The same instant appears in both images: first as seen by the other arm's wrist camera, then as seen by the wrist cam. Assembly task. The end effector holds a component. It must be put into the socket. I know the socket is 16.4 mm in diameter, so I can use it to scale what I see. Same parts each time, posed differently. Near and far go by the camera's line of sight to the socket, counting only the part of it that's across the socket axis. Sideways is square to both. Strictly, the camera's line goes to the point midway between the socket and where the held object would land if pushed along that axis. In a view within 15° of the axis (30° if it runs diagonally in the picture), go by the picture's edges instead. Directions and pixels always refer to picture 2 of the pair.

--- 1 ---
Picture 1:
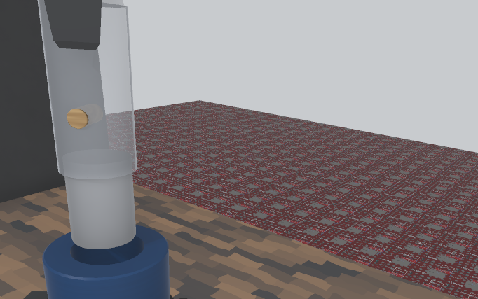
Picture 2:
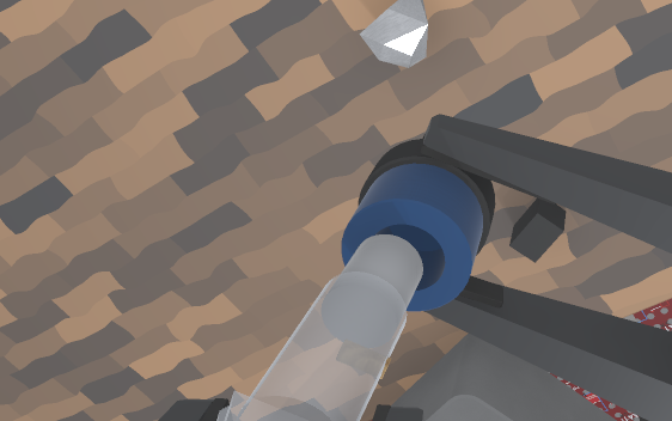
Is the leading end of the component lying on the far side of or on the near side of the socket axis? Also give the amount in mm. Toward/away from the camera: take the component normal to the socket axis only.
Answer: 2 mm to the far side
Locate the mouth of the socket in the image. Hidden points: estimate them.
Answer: (406, 258)
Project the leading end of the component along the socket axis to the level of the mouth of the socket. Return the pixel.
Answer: (391, 259)

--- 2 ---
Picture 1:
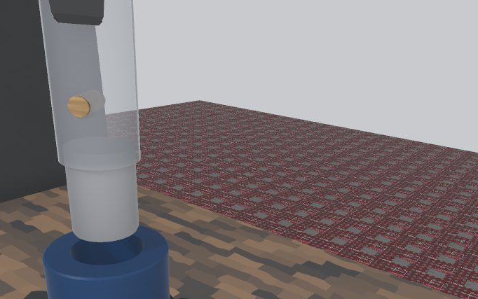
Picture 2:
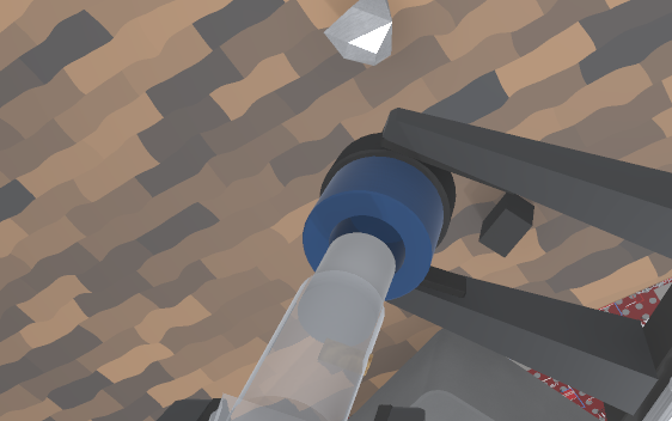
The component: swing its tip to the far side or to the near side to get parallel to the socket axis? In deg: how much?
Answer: 0 degrees
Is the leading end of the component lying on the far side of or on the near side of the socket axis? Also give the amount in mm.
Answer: 0 mm
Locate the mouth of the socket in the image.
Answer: (367, 249)
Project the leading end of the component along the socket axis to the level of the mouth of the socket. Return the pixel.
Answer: (367, 249)

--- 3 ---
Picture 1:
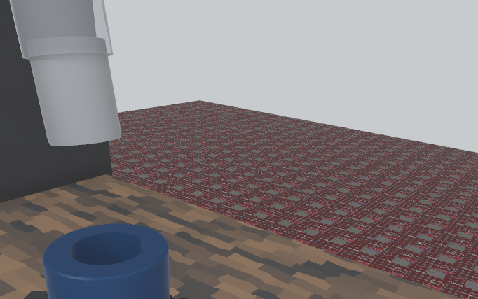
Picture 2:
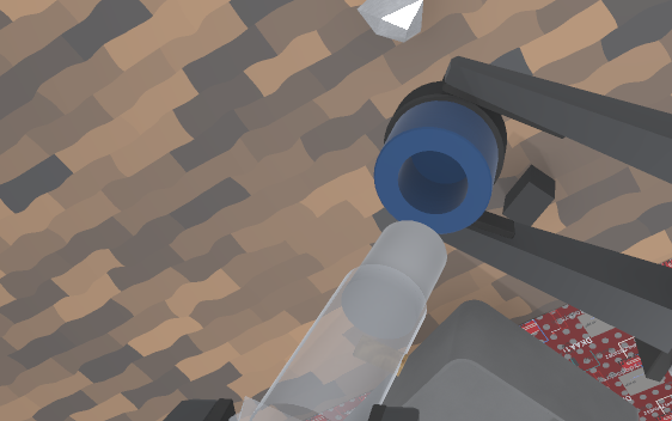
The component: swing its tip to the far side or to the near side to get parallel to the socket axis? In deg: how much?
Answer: 8 degrees to the far side
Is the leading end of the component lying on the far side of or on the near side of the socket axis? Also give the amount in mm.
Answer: 2 mm to the far side
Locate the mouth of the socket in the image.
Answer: (433, 183)
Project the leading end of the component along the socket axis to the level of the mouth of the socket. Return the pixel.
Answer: (433, 192)

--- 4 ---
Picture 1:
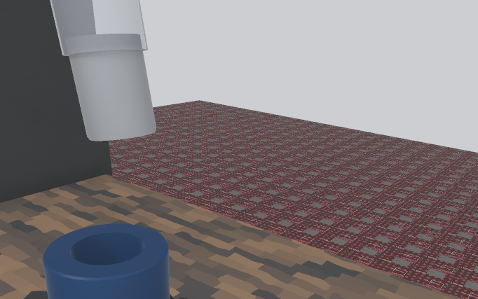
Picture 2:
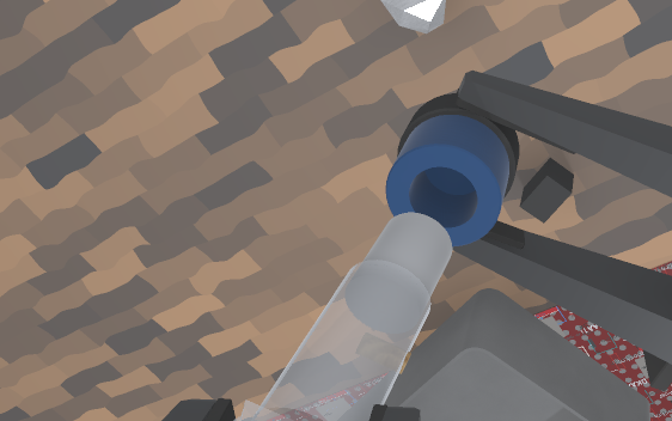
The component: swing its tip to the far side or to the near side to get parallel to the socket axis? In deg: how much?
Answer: 9 degrees to the far side
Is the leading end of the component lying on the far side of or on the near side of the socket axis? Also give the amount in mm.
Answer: 5 mm to the near side
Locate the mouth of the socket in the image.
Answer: (443, 198)
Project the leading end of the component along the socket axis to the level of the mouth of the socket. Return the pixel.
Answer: (443, 179)

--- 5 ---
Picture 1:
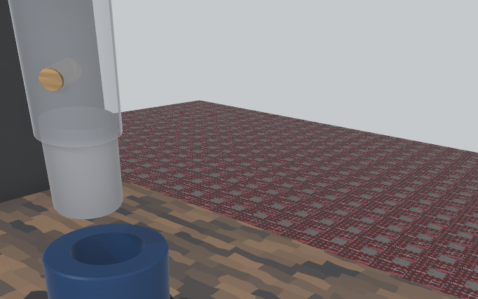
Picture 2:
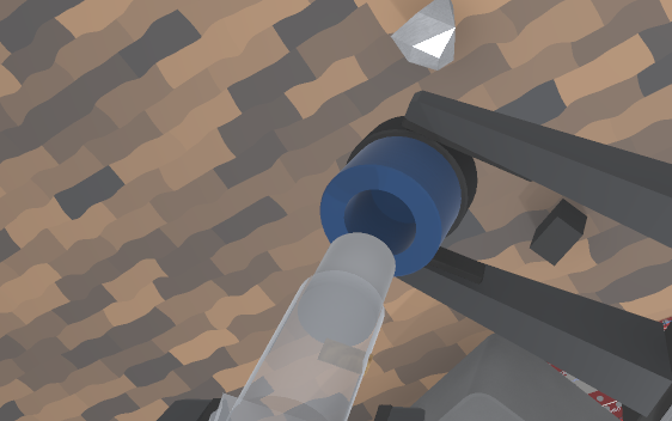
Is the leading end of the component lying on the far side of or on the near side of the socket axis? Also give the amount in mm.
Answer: 3 mm to the far side
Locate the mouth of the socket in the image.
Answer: (380, 223)
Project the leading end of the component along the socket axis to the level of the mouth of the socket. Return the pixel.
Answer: (380, 235)

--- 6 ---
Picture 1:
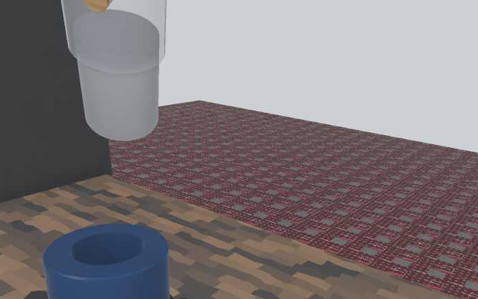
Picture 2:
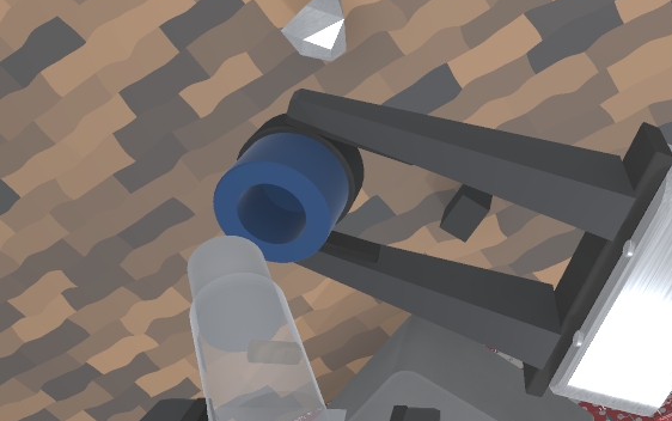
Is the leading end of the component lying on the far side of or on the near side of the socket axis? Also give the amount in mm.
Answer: 5 mm to the near side
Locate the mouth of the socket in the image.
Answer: (271, 214)
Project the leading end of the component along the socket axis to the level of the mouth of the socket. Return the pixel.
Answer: (277, 196)
